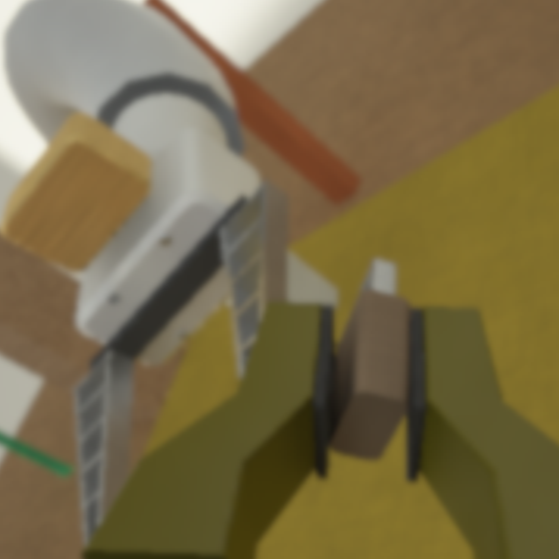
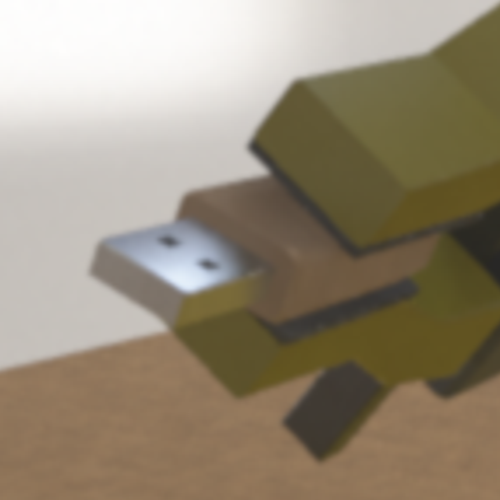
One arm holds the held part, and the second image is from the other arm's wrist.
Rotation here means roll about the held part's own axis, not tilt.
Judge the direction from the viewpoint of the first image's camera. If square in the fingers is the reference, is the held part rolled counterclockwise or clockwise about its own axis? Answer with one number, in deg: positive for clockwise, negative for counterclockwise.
17
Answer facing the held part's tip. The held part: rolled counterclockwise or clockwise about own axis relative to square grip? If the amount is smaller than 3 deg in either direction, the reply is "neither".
counterclockwise
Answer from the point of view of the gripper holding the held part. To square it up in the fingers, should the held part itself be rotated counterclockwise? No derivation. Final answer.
yes
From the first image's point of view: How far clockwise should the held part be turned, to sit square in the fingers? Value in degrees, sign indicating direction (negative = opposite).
-17
